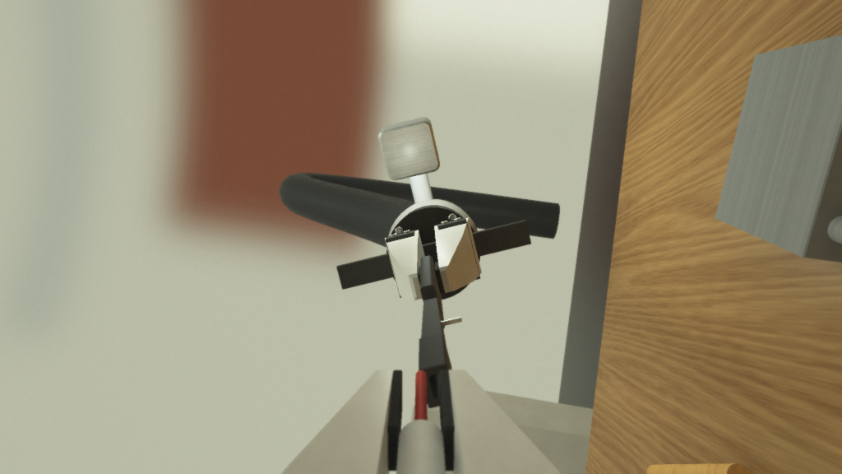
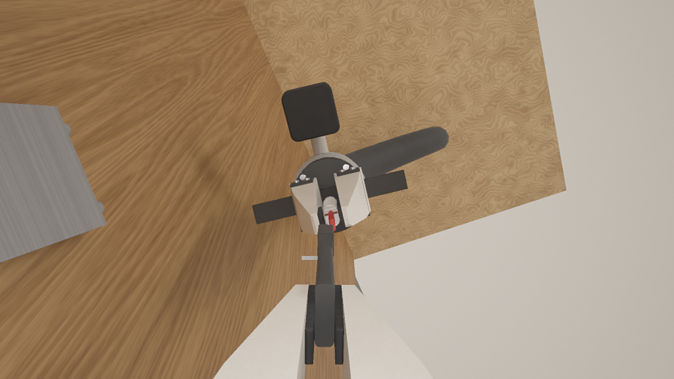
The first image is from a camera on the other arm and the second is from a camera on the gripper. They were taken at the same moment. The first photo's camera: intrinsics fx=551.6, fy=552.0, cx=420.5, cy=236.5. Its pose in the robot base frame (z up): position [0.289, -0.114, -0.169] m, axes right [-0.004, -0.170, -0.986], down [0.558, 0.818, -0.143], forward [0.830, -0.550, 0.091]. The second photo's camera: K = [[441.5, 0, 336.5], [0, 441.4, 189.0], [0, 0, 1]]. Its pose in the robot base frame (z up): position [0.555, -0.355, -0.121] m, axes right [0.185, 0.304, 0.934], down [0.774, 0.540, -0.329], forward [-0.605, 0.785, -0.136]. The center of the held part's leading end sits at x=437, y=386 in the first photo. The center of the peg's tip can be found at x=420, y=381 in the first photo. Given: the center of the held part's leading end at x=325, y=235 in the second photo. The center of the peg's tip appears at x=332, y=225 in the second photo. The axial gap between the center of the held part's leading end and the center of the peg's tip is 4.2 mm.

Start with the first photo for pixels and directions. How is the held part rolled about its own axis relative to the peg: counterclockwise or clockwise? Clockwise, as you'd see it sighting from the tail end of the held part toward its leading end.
Clockwise
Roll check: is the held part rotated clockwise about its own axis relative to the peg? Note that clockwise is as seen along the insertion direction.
Yes
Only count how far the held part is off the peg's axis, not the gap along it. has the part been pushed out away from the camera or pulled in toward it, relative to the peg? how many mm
pushed out away from the camera, 3.8 mm
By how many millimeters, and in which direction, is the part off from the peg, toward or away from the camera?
3.8 mm away from the camera
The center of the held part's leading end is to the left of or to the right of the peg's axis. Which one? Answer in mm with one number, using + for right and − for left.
+4.3
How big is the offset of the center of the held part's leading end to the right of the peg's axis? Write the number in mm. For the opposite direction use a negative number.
+4.3
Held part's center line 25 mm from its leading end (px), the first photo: x=435, y=348
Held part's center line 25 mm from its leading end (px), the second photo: x=325, y=247
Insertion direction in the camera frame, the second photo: [-0.02, -0.11, 0.99]
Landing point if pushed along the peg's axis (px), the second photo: x=325, y=233
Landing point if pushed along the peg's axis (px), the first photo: x=437, y=394
